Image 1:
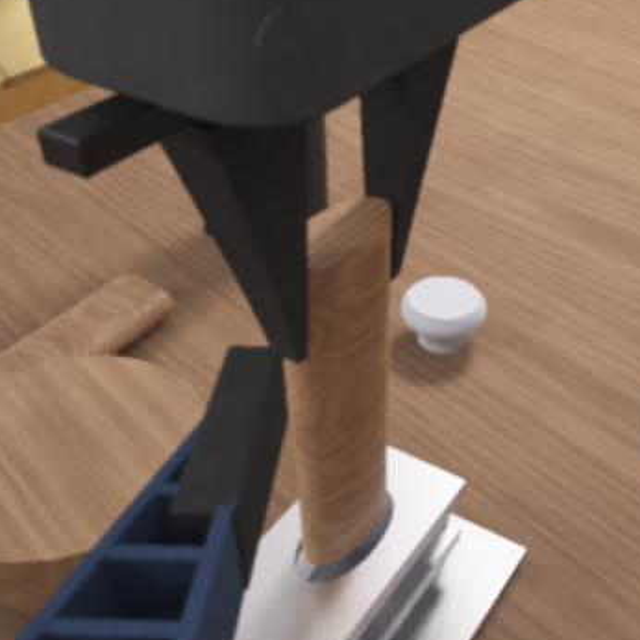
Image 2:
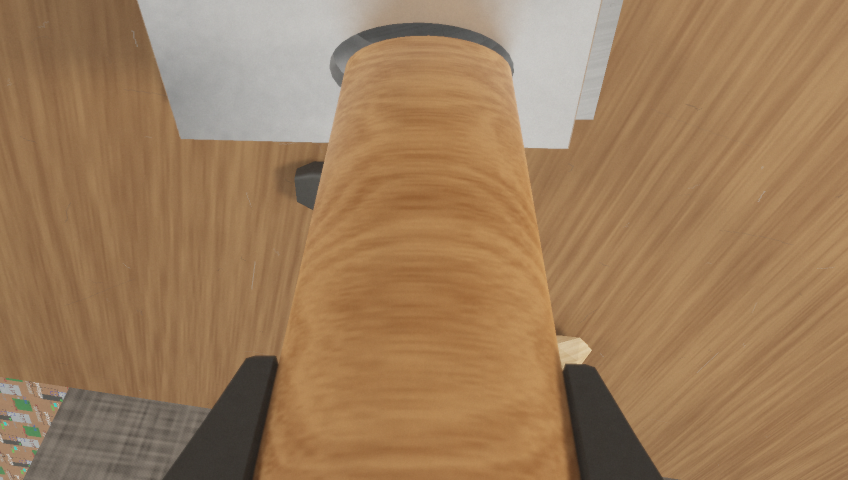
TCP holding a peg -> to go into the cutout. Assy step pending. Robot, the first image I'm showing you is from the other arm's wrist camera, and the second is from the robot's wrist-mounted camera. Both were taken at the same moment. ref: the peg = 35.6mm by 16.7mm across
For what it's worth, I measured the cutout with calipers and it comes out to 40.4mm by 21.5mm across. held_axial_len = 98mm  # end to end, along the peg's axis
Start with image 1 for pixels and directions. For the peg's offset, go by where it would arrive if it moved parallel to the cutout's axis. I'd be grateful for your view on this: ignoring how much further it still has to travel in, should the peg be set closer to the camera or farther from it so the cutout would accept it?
closer

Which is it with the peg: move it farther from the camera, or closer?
Move it closer to the camera, 2 mm.

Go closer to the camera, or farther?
Closer.
